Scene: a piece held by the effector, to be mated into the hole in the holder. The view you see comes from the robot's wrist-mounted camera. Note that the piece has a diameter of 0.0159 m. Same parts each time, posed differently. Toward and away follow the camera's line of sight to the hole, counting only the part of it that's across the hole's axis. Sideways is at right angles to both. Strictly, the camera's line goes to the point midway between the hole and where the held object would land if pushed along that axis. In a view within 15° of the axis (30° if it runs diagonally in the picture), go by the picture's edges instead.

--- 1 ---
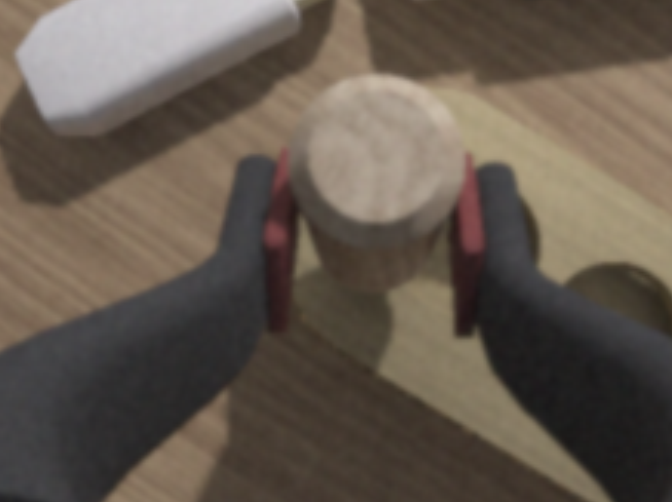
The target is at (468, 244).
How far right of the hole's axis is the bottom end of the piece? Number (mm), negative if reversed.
-12.9
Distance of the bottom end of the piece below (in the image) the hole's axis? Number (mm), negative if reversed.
-0.6
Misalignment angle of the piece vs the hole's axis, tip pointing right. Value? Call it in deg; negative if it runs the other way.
-0.1

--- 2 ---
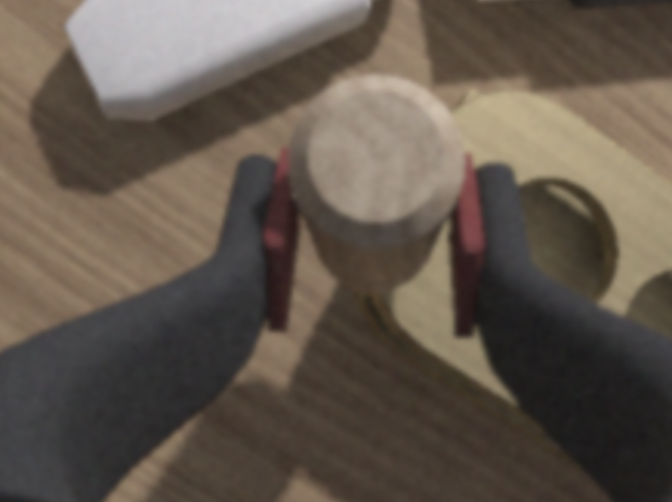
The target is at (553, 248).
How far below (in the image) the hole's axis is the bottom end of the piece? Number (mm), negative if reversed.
-12.0
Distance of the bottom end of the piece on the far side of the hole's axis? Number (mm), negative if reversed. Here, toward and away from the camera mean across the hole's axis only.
-22.8
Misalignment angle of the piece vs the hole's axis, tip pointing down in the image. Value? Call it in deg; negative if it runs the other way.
5.2

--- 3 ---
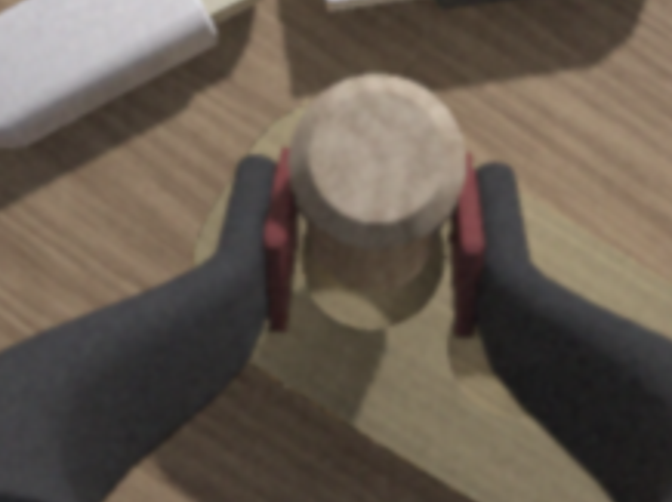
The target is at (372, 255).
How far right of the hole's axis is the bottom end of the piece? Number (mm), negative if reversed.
-0.1
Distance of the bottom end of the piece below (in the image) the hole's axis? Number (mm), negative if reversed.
-1.9
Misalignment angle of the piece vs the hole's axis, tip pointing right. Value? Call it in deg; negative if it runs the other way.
-0.3
